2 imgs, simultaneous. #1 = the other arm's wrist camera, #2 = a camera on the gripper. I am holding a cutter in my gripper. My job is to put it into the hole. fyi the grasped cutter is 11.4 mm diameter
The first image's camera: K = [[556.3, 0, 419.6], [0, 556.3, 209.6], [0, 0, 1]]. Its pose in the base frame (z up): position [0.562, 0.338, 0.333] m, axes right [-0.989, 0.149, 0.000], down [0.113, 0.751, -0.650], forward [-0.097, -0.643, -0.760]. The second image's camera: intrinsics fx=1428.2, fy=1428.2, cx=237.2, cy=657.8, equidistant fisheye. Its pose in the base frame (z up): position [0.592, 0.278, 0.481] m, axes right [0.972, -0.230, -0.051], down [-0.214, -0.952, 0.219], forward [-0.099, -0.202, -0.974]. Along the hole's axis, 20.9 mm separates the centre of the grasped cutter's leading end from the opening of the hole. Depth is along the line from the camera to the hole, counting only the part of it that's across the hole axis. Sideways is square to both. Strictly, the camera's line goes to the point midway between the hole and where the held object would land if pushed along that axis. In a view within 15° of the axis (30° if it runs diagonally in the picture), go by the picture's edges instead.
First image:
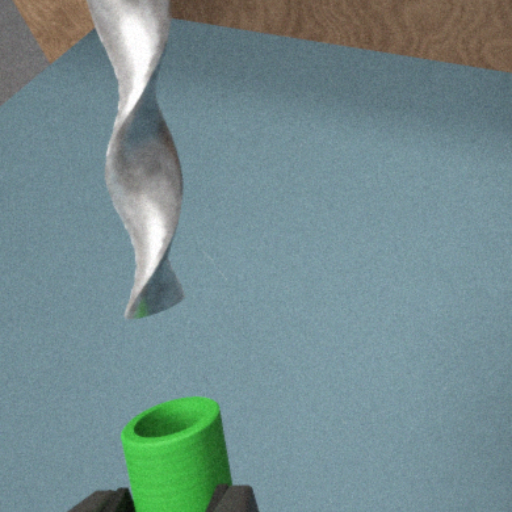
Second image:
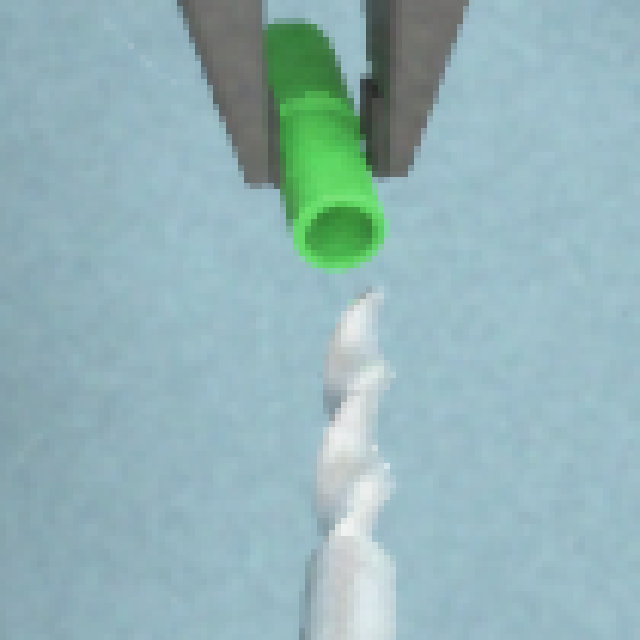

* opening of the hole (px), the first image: (171, 418)
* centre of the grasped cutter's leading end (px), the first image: (155, 305)
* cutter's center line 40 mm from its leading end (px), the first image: (136, 76)
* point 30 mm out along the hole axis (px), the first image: (142, 257)
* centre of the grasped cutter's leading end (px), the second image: (360, 315)
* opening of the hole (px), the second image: (340, 234)
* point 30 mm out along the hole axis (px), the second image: (371, 343)
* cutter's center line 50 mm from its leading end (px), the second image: (353, 494)
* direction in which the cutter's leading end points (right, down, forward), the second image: [0.09, -0.67, 0.73]
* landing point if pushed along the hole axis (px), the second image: (340, 241)
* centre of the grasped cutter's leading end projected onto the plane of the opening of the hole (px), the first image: (175, 413)
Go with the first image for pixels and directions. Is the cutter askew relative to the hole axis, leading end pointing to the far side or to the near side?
far side
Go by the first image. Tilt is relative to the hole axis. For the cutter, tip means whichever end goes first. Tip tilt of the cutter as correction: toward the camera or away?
As correction, the tip should be tilted 14° toward the camera.
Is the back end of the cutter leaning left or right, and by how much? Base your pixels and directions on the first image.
Right, 4°
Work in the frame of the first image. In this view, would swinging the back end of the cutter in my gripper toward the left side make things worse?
No
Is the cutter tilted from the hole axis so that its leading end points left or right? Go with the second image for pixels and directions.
right
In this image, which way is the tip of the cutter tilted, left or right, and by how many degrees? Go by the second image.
Right, 8 degrees
